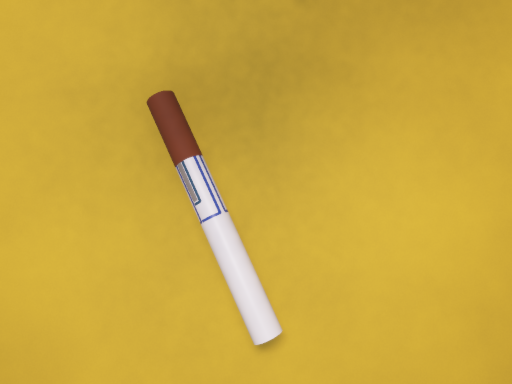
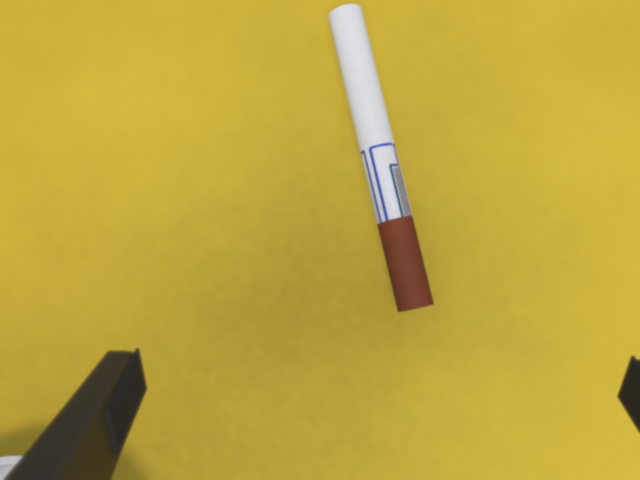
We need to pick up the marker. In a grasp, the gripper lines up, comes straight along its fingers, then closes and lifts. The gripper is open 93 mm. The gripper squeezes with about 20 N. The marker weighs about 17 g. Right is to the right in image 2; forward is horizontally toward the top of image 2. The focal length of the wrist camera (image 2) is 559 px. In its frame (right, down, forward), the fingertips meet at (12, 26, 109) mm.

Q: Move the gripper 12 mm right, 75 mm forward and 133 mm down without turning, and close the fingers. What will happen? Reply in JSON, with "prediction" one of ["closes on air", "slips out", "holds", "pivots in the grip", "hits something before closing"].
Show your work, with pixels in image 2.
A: Open fingertips: (275, 162) and (485, 163)
Their height above the table: 13 mm
Way in: clear.
The fingers overlap it by 7 mm from their tips.
Width at the pads: 15 mm
Once gripped, the pads press on it about 20° from head-on.
Weight: about 17 g
Center of mass: (379, 157)
The pads can hold that.
Answer: {"prediction": "holds"}

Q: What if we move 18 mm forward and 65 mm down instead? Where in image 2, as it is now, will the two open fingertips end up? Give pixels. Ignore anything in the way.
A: (214, 286) and (511, 290)

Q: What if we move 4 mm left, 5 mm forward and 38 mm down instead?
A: (176, 332) and (530, 337)

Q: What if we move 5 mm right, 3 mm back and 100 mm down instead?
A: (244, 344) and (495, 348)

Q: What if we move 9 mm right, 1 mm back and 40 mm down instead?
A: (228, 352) and (579, 358)
